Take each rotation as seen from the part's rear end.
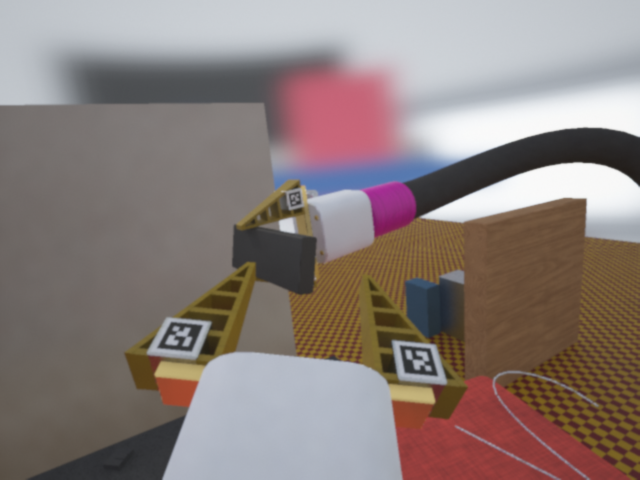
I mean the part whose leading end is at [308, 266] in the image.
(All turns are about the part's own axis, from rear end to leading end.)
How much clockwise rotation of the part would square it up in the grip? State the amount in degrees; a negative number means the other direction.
+16

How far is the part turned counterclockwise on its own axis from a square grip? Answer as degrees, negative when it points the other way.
+16

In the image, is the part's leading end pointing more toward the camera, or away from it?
toward
